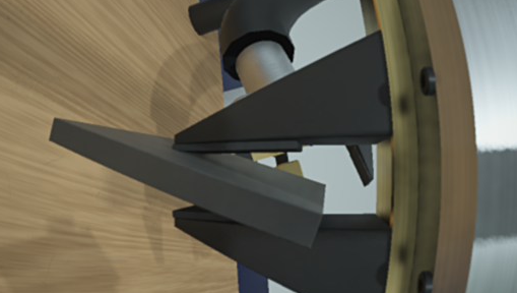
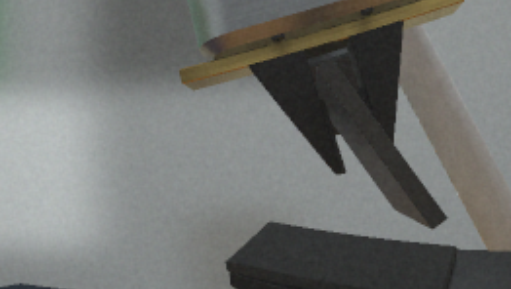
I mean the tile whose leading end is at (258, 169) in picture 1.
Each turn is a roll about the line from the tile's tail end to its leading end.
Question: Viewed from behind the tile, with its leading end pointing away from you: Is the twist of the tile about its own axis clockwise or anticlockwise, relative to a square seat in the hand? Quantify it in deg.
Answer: 18° clockwise

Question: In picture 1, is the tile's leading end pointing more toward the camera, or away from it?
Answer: Away

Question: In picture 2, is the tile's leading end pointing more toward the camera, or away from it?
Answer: Toward

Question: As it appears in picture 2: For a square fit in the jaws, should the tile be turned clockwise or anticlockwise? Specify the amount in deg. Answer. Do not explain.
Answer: 18° clockwise
